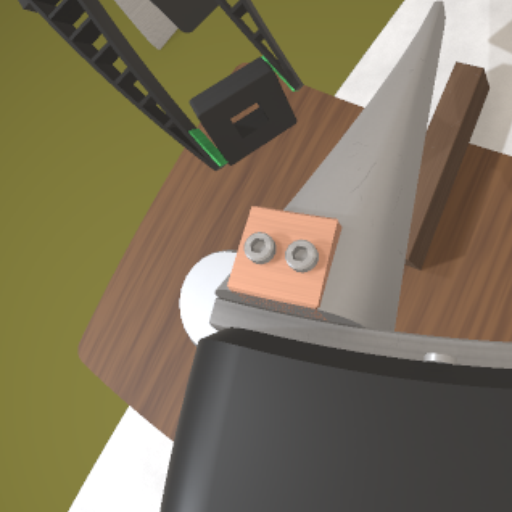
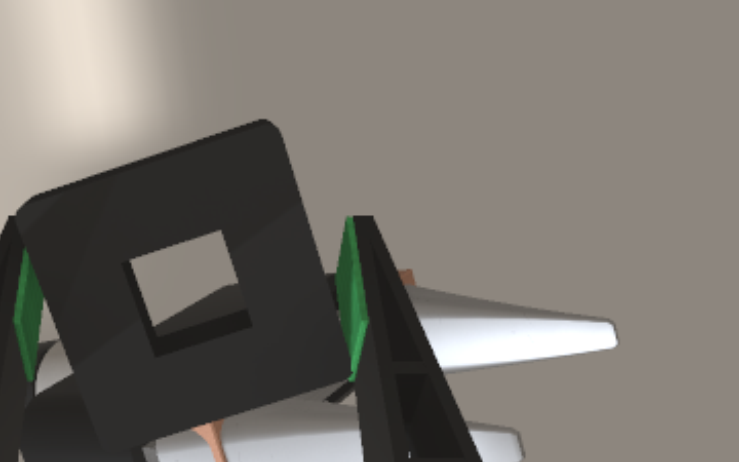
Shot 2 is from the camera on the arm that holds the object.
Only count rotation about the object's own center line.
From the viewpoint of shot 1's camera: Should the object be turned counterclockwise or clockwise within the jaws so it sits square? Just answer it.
counterclockwise
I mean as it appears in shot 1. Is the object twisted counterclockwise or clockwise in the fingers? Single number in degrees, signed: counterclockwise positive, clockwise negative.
-18
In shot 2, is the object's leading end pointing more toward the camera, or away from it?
away
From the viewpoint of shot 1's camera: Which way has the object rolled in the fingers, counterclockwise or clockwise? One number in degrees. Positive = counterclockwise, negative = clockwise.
-18
